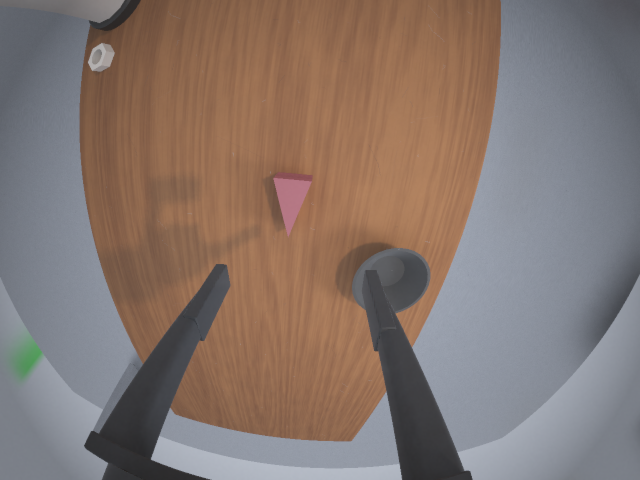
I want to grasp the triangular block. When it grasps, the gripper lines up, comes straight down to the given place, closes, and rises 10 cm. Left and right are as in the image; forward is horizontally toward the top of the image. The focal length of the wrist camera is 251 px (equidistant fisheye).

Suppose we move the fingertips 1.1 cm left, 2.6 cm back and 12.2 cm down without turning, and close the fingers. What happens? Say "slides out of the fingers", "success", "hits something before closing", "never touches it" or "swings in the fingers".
never touches it

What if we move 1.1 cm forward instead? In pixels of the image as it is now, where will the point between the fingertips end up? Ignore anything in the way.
(293, 259)

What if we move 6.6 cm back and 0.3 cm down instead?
(301, 360)

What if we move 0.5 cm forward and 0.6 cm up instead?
(293, 276)

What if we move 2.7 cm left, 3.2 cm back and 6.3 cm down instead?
(269, 266)

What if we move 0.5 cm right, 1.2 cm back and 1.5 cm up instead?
(303, 319)

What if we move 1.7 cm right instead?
(330, 279)

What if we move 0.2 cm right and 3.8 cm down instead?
(303, 243)

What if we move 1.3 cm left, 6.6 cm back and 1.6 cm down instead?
(283, 344)
